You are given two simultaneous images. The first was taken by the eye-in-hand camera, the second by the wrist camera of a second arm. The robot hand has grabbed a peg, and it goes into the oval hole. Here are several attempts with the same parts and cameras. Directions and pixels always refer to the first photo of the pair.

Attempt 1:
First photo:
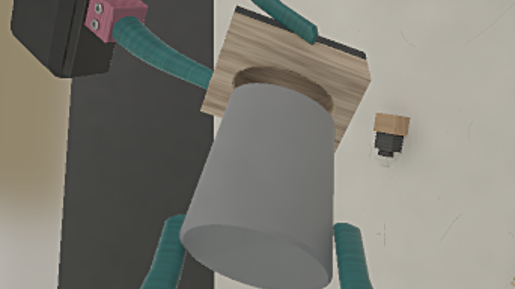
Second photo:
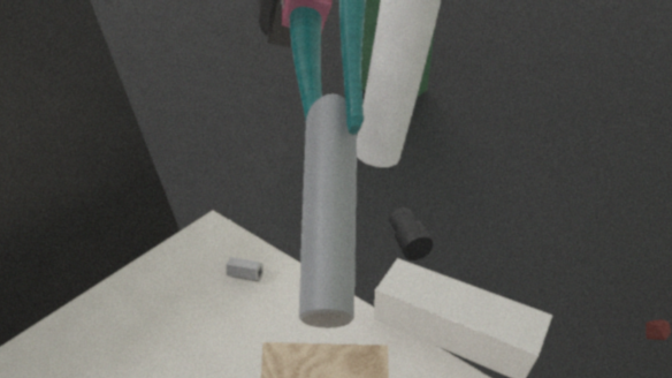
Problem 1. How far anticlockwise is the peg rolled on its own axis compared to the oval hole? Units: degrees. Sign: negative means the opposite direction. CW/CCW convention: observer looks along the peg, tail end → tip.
0.5

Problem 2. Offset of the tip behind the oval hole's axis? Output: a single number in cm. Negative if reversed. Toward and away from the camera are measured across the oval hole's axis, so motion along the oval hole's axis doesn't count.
0.0

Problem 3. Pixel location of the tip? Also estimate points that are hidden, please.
[283, 111]

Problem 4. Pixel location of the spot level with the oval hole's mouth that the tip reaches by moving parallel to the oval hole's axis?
[284, 95]

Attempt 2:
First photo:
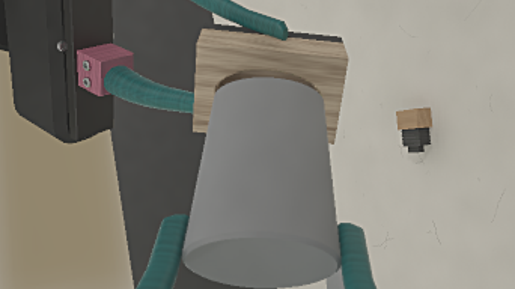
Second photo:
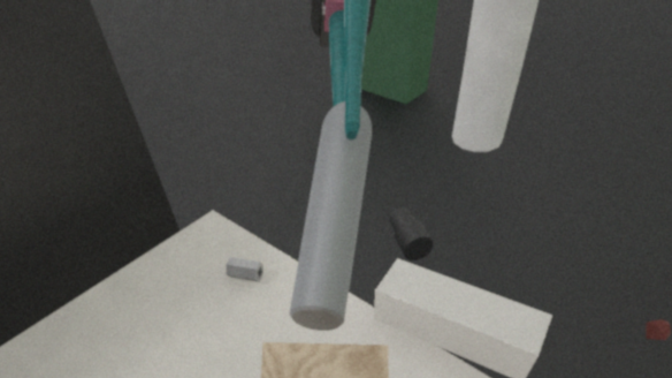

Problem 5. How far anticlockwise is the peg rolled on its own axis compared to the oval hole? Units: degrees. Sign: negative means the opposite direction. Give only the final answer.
2.8

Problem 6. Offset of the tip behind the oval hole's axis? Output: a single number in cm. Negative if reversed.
-0.3

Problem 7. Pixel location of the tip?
[269, 100]

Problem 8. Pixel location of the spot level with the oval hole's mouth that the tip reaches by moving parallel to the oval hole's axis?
[269, 87]

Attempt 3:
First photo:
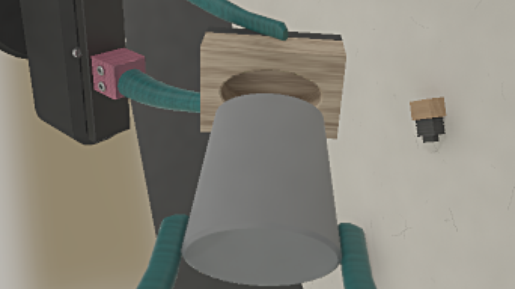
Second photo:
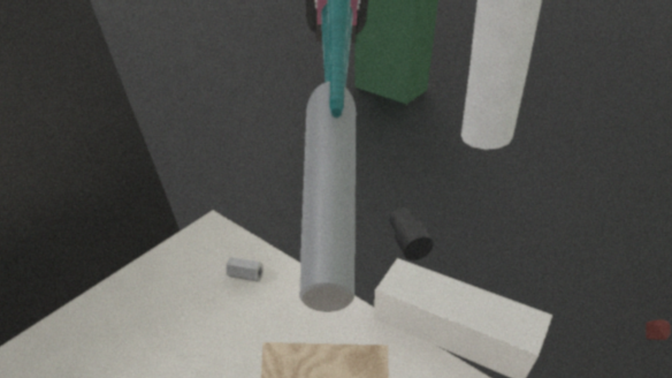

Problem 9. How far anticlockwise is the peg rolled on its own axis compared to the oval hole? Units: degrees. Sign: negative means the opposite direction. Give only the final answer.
0.0

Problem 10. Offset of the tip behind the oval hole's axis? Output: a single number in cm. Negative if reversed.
0.0

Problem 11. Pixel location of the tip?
[269, 117]

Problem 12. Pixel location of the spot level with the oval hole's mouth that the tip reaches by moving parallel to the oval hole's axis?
[271, 94]

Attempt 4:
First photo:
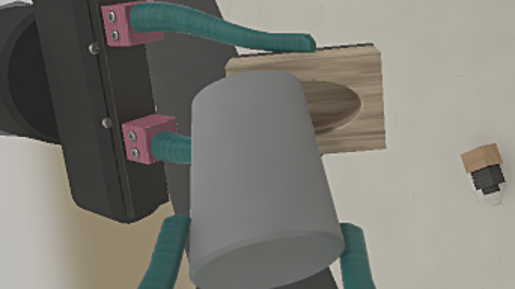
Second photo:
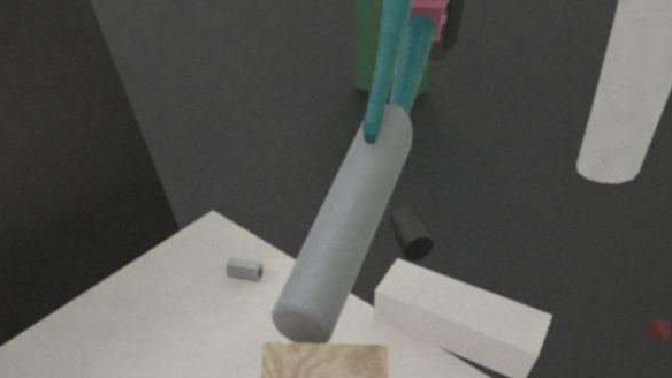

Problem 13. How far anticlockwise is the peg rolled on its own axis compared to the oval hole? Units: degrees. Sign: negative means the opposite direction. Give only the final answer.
6.7

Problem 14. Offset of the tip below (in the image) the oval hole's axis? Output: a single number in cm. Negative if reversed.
-0.6

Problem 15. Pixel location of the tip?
[246, 94]

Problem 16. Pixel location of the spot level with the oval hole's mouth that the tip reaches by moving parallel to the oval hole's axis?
[247, 91]

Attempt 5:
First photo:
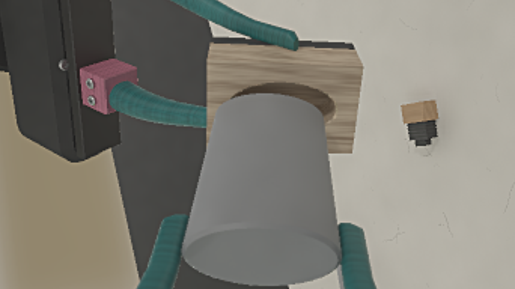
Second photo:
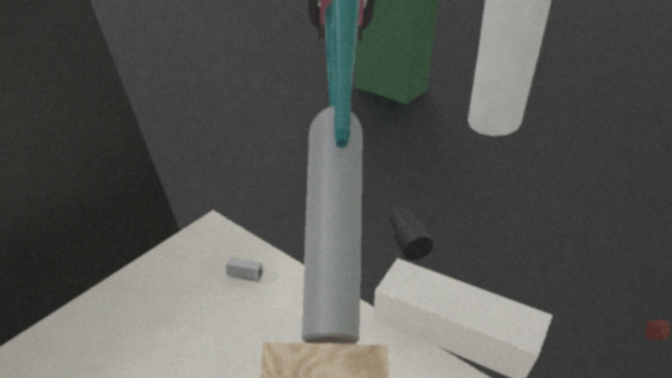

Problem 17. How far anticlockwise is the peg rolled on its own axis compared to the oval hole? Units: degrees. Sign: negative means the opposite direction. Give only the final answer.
0.0

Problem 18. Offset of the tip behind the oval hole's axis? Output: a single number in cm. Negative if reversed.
0.1

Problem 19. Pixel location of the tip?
[269, 117]

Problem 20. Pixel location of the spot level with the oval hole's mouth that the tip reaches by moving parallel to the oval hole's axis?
[269, 112]

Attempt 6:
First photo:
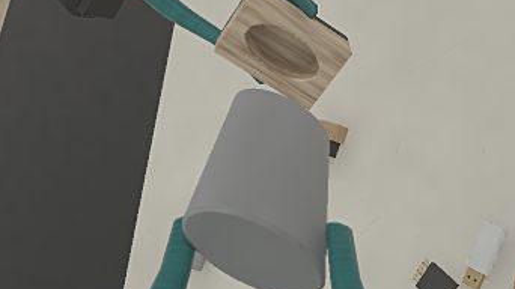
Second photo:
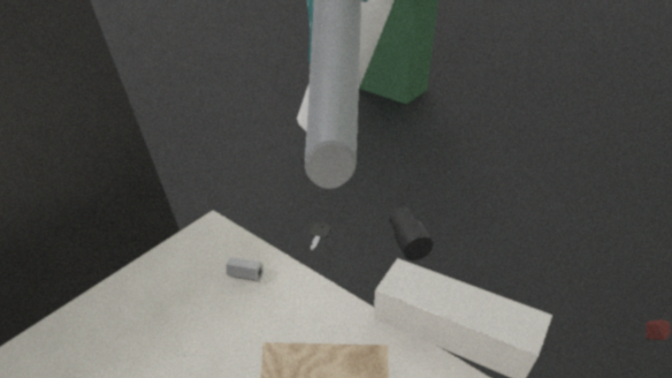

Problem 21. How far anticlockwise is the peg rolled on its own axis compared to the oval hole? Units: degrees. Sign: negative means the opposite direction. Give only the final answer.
2.6

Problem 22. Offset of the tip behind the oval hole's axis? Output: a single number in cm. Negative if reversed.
0.0

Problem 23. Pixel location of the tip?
[282, 121]

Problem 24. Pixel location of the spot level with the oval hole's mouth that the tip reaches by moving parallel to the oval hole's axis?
[283, 53]
